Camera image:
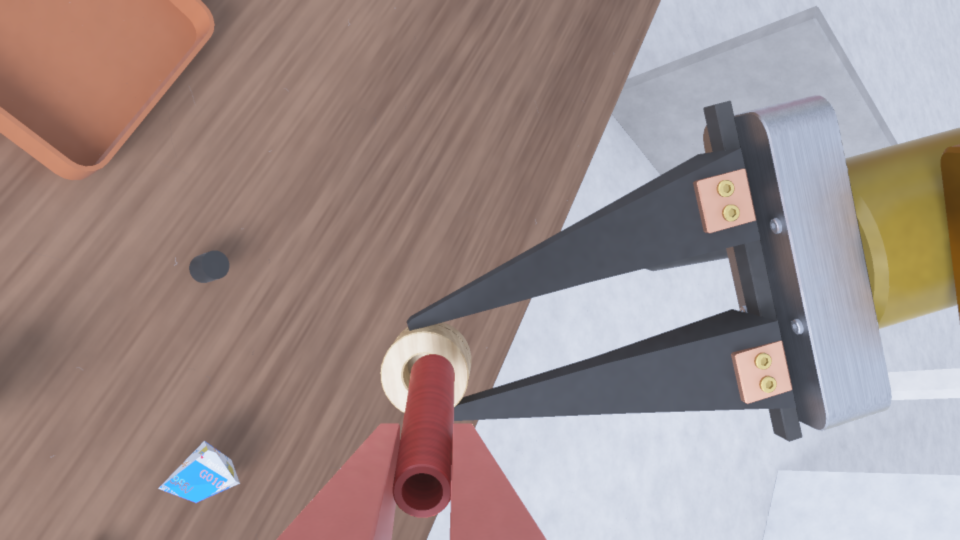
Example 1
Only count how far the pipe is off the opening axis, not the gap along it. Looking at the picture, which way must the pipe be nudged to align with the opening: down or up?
Down

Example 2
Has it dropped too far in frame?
No

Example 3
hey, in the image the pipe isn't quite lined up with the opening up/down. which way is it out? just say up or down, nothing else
up

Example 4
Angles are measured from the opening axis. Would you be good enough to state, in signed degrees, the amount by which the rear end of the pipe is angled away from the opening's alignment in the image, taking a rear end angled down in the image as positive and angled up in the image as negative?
+9°

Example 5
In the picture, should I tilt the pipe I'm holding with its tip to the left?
No

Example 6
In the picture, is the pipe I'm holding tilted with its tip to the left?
Yes

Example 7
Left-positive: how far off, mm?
-4.2 mm

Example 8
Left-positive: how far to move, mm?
4.2 mm

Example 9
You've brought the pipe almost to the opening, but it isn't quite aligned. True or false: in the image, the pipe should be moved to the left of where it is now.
True
